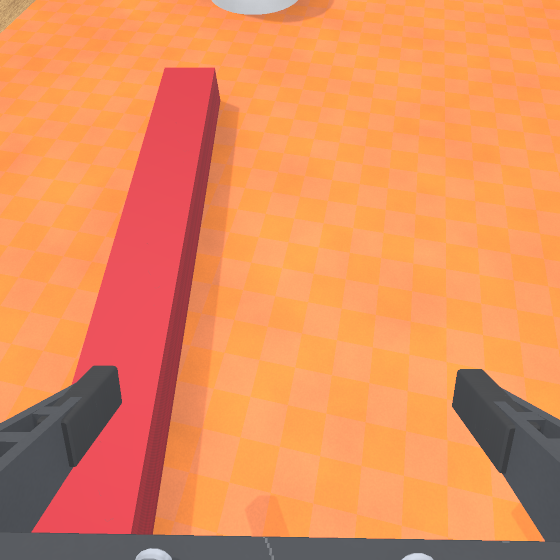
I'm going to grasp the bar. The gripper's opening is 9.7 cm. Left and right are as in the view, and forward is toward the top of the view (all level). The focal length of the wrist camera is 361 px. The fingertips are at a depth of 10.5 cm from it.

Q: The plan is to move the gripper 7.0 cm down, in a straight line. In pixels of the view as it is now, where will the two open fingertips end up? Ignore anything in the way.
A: (180, 419) and (391, 421)

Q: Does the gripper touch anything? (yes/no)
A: yes
